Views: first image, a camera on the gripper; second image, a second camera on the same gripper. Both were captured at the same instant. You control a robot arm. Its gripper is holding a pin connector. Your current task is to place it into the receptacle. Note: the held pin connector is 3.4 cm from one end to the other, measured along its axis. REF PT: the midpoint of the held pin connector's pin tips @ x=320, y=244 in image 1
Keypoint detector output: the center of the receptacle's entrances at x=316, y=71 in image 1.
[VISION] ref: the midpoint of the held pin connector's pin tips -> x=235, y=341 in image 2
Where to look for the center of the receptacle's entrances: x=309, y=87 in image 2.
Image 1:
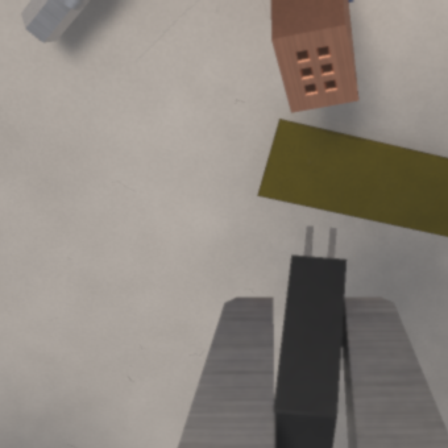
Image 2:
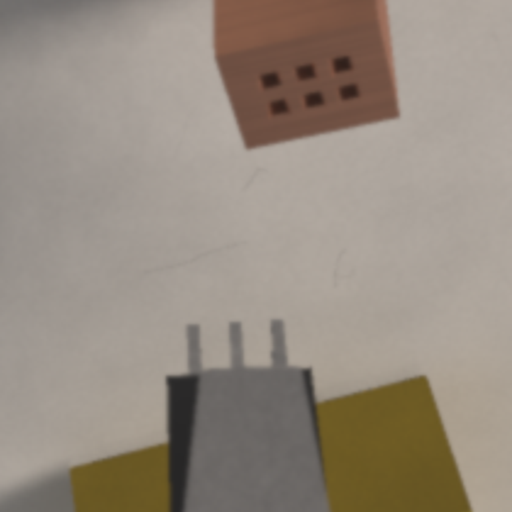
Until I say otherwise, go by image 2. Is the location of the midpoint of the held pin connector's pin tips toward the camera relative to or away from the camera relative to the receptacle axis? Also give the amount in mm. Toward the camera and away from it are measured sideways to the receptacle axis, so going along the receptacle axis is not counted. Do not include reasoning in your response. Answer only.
0.5 mm toward

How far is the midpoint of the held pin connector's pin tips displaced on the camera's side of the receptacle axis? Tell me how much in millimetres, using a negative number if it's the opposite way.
0.5

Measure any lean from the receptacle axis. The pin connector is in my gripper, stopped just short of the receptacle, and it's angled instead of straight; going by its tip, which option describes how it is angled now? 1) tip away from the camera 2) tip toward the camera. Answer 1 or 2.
1

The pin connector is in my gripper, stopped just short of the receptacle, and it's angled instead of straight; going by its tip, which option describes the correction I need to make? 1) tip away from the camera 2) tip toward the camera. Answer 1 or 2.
2

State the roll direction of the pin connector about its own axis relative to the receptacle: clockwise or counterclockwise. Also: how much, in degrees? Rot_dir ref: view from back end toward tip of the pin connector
13° clockwise

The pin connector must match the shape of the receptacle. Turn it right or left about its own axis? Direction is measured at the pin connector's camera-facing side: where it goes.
left
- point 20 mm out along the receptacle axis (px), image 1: x=321, y=153
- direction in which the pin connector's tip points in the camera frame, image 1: [0.09, -0.79, 0.60]
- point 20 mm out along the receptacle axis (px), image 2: x=319, y=237
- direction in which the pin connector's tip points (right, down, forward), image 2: [-0.04, -0.75, 0.66]
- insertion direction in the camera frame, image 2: [0.00, -0.82, 0.58]
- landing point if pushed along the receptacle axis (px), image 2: x=230, y=87
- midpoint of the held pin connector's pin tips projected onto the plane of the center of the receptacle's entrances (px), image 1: x=312, y=106
